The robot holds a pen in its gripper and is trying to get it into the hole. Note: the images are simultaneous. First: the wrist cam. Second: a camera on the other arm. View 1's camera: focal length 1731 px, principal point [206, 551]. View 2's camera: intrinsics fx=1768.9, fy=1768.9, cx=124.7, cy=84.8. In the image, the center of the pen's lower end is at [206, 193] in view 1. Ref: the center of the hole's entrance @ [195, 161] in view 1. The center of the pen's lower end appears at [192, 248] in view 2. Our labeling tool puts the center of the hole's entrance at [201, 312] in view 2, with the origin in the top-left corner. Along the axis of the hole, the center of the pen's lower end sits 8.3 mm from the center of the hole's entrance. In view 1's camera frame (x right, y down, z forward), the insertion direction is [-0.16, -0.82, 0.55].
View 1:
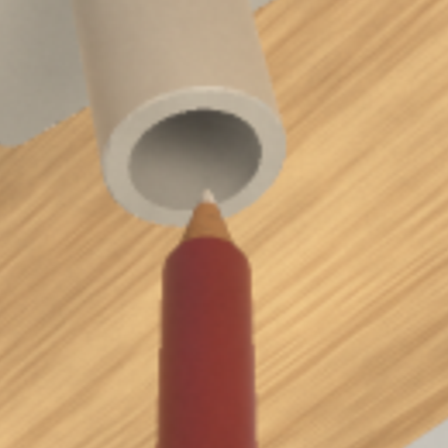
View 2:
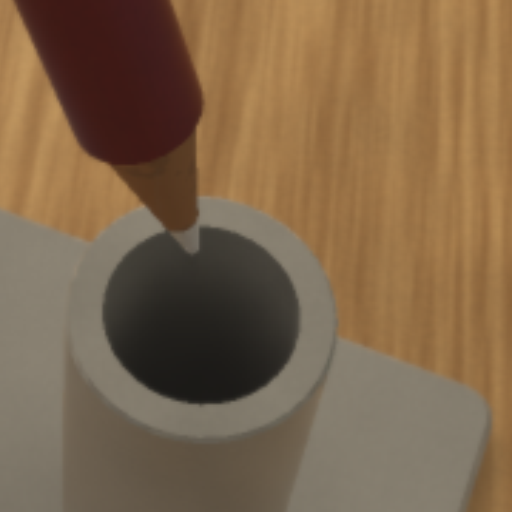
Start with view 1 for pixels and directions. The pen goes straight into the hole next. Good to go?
Not yet. Tilt the pen's back end 7 degrees right and 16 degrees farther from the camera, pivoting on its leading end. Then slide it straight in.
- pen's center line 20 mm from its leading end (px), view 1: [206, 278]
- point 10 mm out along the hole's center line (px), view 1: [207, 215]
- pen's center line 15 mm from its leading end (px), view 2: [150, 144]
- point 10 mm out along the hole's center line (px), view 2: [209, 259]
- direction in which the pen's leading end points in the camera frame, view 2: [0.25, 0.63, 0.74]
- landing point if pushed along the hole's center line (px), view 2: [186, 293]
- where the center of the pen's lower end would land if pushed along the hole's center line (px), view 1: [196, 148]
